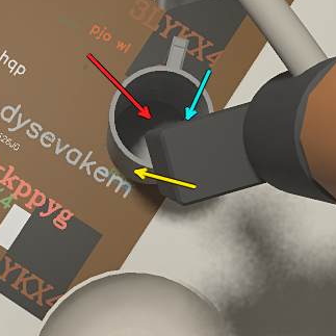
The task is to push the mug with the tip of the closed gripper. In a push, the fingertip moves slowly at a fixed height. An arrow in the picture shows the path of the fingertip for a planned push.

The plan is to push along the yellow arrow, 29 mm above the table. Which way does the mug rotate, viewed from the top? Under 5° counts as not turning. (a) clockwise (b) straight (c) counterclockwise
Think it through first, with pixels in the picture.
The push goes from (194, 186) to (136, 171).
In the picture, it goes mostly left.
The center of mass is at (156, 123). Projected to the push's height, it's at (155, 127).
The push's line passes below the center of mass.
Pushing left, below the center of mass, turns it clockwise.
Answer: a
